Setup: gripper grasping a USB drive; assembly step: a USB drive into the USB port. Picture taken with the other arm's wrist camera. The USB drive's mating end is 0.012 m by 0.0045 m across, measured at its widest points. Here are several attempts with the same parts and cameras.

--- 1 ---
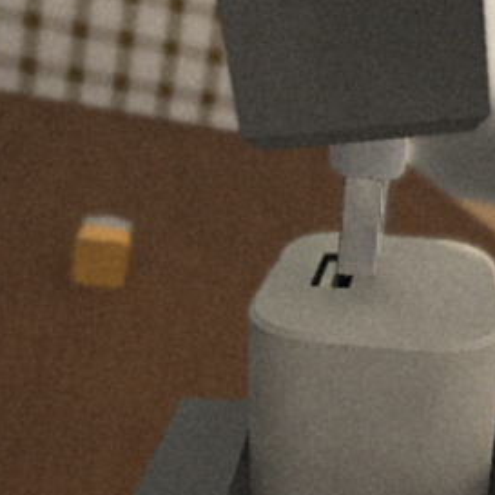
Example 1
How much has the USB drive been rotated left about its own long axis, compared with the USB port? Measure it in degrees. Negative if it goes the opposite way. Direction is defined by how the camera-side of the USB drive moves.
0

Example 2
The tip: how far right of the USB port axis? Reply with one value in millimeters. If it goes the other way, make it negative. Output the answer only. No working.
3

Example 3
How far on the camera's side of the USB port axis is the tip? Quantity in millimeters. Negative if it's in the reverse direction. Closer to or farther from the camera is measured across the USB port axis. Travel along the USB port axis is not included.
3

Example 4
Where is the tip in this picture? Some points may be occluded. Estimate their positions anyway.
(360, 257)

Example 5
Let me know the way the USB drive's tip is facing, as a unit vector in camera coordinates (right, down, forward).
[-0.10, 0.93, 0.35]

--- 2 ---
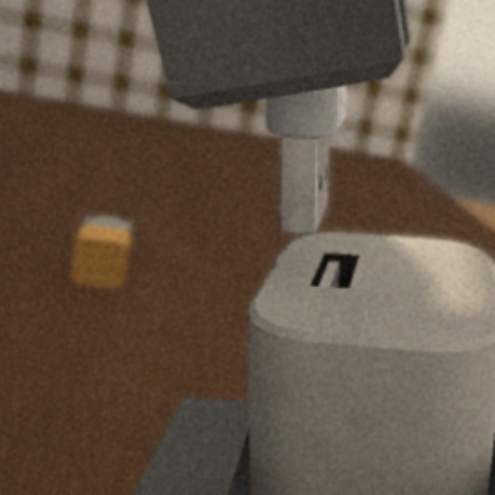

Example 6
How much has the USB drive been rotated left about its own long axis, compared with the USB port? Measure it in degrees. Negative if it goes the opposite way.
-1

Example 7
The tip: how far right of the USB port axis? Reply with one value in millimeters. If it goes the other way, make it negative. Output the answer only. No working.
-4

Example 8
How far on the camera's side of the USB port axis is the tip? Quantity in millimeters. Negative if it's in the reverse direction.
-3

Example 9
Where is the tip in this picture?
(304, 218)

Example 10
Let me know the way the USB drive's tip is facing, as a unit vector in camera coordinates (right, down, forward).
[-0.06, 0.94, 0.35]

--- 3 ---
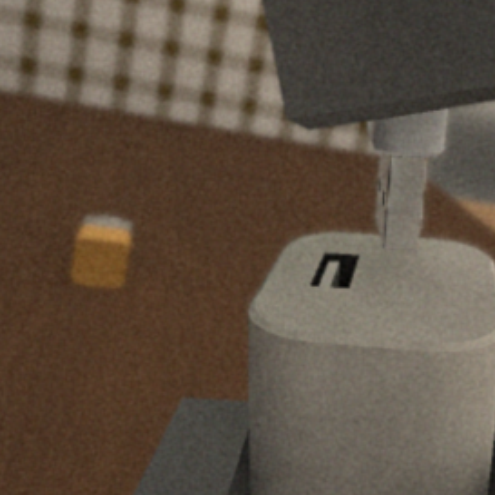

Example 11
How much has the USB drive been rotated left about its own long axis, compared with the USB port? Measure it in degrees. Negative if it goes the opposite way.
-10

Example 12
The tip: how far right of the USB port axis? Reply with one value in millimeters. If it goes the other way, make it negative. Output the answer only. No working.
7

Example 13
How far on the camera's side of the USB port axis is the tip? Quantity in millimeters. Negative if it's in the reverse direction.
-2

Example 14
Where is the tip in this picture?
(395, 233)

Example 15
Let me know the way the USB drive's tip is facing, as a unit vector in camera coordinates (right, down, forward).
[-0.07, 0.93, 0.36]

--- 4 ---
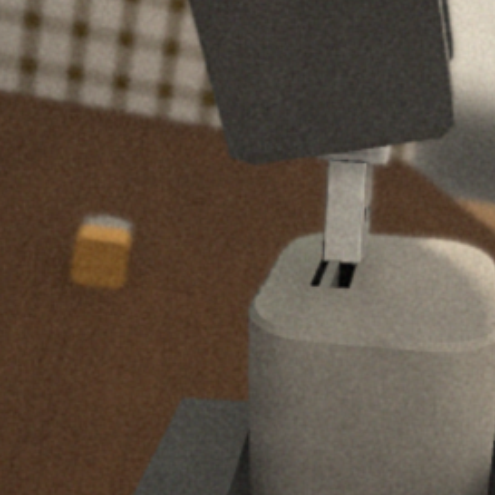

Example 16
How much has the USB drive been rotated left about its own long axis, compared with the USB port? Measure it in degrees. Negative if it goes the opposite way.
0

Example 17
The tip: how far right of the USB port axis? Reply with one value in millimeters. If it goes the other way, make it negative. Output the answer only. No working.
1

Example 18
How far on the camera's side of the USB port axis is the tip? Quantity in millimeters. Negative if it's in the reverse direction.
2

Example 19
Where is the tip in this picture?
(346, 257)

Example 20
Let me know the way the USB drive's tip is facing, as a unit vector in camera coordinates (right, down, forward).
[-0.07, 0.99, 0.09]

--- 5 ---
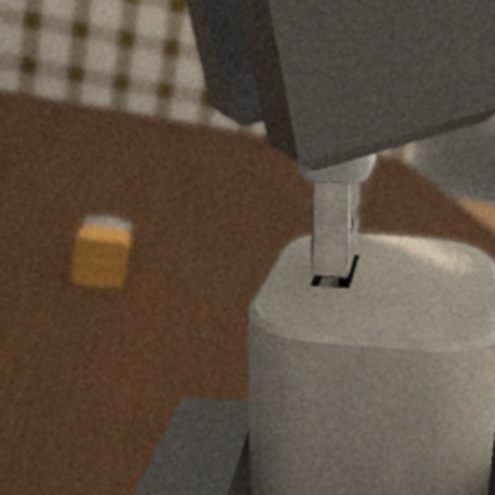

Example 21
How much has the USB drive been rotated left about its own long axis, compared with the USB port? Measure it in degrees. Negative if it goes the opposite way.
0

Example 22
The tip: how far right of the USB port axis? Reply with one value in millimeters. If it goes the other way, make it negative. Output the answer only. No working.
0

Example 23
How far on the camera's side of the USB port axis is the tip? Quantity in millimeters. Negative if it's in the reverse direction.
0

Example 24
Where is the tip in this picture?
(335, 260)

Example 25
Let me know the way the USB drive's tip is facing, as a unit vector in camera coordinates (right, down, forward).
[-0.05, 0.94, 0.33]

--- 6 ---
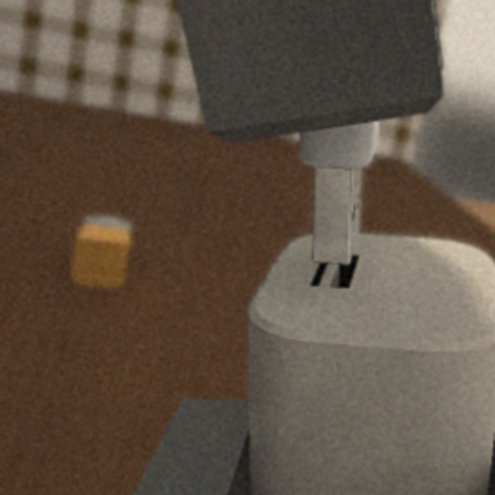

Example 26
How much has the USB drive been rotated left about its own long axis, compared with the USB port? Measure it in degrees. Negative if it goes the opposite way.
0

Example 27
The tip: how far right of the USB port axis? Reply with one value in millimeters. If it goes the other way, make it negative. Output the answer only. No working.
0

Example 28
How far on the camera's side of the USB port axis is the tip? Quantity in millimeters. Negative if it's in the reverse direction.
0

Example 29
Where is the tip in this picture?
(336, 248)

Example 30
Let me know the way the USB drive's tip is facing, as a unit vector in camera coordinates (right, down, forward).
[-0.05, 0.94, 0.33]

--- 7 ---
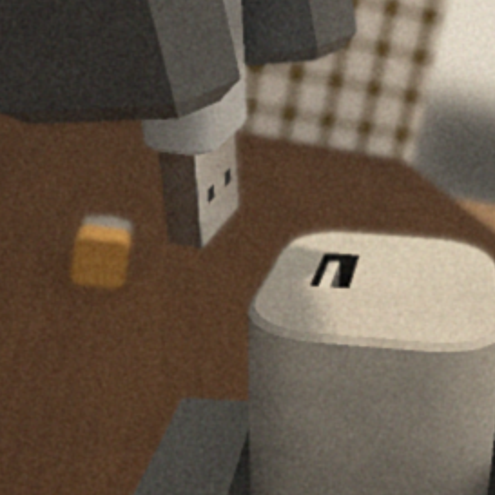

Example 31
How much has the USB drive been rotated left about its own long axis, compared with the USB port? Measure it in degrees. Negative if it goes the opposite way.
7

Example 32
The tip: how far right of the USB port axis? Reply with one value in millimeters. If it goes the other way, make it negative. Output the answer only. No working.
-16

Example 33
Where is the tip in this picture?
(205, 225)

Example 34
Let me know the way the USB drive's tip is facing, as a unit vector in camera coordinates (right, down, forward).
[-0.03, 0.88, 0.47]

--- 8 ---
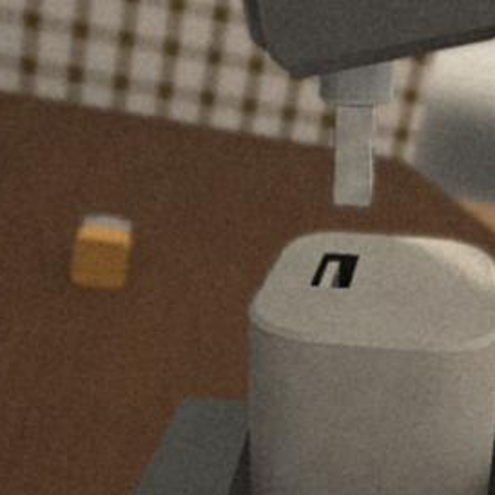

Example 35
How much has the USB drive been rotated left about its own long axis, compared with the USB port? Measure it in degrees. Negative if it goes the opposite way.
-3

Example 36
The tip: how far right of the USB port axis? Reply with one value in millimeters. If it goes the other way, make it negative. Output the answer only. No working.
2

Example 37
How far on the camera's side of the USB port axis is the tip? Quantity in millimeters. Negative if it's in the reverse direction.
-1

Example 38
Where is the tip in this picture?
(353, 193)

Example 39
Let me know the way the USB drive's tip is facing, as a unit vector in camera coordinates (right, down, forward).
[-0.05, 0.94, 0.33]
